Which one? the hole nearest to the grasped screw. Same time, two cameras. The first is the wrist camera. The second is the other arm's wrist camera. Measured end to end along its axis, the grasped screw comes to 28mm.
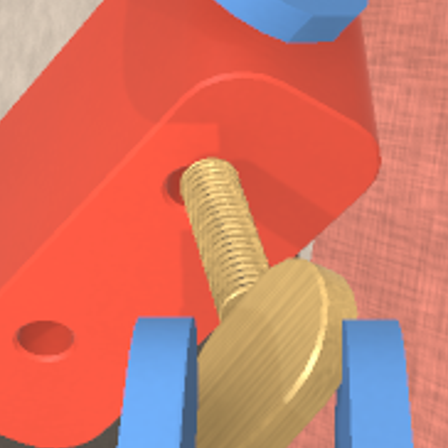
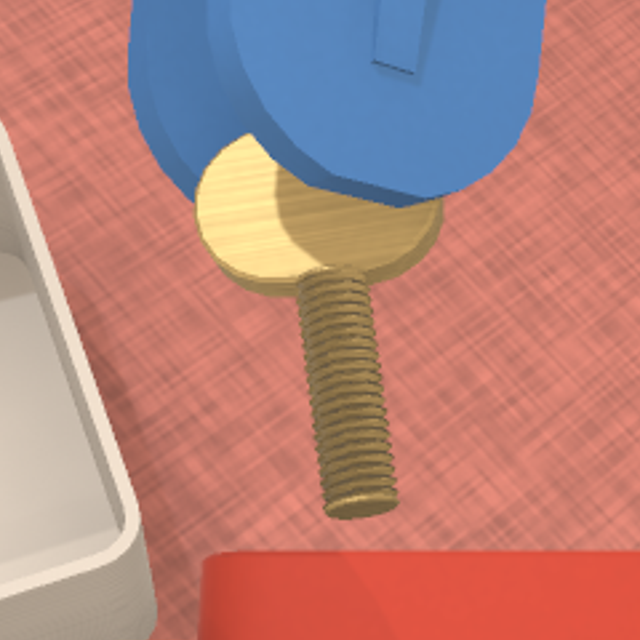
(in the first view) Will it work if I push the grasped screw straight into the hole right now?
Not yet. Tilt the grasped screw's tail end 11 degrees left and 5 degrees to the far side, pivoting on its leading end. Shift the grasped screw 1 mm left and 4 mm to the far side. Then push it straight in.
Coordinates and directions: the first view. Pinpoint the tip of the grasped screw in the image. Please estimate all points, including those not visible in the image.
(208, 179)
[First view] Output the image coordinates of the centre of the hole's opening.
(196, 189)
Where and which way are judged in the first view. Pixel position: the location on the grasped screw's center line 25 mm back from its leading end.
(278, 396)
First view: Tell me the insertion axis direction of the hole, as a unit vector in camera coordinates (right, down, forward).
[-0.07, -0.66, 0.75]
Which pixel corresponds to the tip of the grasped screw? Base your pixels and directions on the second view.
(362, 509)
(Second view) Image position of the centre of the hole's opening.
(425, 560)
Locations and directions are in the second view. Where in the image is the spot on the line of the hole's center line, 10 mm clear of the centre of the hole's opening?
(430, 410)
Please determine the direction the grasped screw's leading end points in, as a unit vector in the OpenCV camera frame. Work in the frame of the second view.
[0.19, 0.94, -0.27]
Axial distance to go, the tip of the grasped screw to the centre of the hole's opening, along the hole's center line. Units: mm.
3 mm
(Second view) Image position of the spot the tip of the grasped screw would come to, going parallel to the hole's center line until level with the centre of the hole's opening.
(360, 557)
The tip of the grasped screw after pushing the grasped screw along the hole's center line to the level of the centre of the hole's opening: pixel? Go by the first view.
(208, 154)
